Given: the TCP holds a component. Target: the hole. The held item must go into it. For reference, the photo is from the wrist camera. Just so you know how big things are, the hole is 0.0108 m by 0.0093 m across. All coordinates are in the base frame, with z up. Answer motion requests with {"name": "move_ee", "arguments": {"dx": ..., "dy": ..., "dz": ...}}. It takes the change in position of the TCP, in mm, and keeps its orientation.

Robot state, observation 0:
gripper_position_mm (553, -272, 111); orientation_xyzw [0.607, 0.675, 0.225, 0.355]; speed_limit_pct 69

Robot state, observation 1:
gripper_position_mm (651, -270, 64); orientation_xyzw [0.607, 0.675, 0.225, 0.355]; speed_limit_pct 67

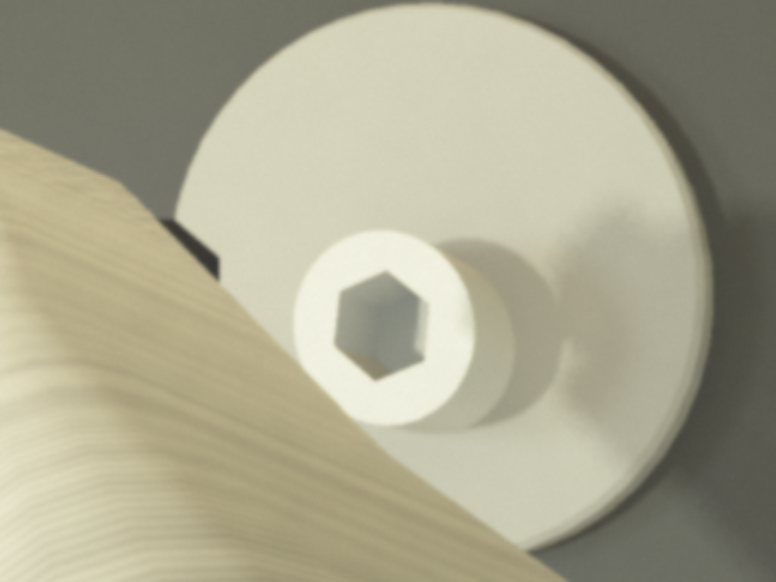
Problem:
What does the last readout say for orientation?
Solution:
[0.607, 0.675, 0.225, 0.355]
